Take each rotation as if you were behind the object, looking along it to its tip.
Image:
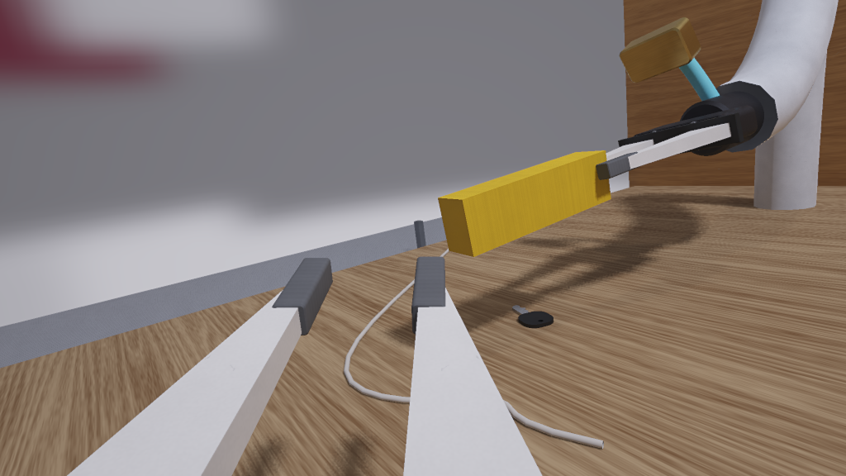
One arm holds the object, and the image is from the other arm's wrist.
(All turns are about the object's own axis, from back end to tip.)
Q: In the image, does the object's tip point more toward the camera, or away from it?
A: toward

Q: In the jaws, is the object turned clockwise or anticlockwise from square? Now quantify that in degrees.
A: 7.3° anticlockwise
